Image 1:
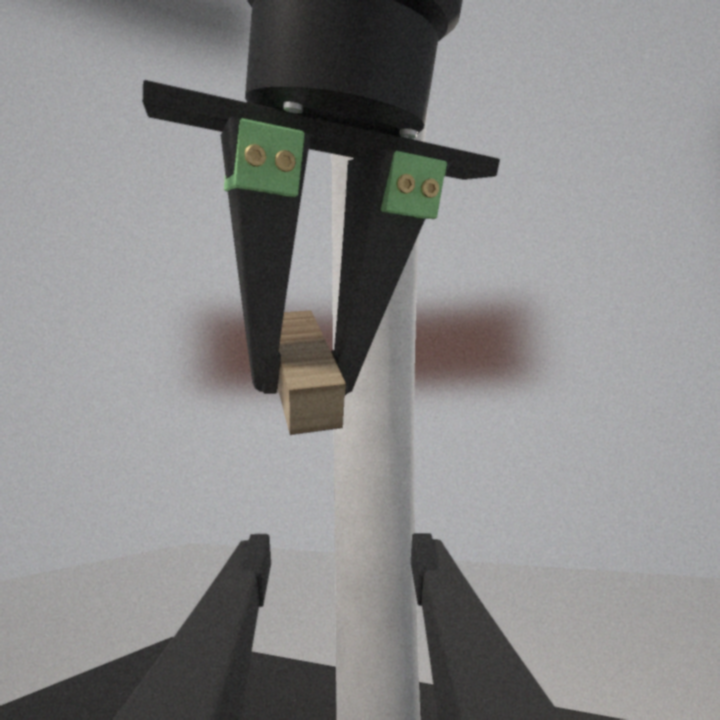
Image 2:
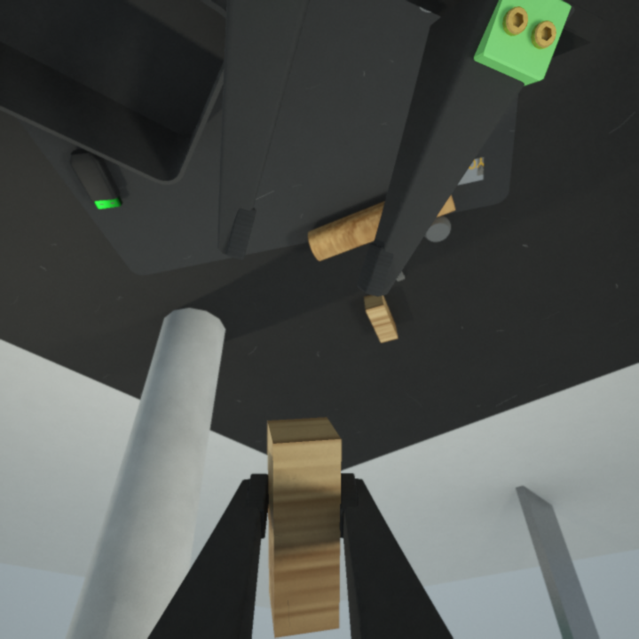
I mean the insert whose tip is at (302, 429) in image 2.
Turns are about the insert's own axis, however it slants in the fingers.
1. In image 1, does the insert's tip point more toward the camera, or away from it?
toward
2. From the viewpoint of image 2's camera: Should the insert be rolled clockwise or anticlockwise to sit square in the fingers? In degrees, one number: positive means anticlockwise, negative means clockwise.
-10
